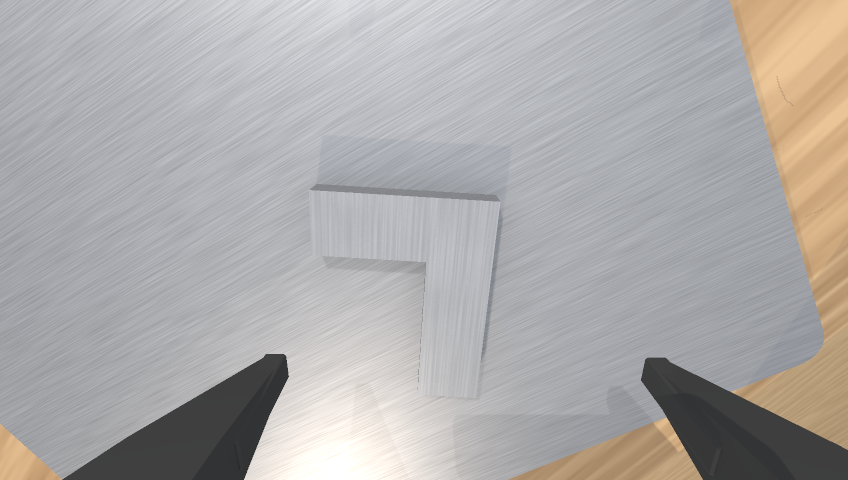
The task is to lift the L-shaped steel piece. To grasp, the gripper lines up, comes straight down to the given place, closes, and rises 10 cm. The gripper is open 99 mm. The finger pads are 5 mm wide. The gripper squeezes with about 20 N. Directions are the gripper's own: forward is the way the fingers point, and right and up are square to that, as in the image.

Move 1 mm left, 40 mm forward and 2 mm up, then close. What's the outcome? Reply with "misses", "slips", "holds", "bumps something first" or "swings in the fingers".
misses
